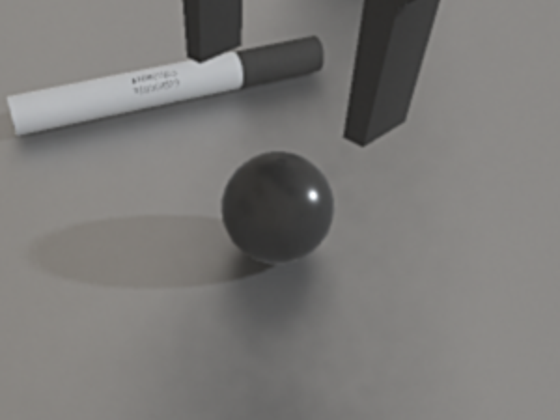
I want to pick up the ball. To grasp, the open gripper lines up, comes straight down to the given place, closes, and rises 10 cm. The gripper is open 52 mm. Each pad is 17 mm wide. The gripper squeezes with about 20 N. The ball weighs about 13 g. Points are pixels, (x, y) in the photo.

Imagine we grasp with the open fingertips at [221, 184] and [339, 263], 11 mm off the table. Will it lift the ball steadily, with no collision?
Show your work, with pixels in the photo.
Way in: clear.
The fingers overlap it by 24 mm from their tips.
Width at the pads: 34 mm
Once gripped, the pads press on it head-on.
Weight: about 13 g
Center of mass: [277, 207], 1 mm horizontally from the middle of where it's gripped
The pads can hold that.
Answer: Yes.
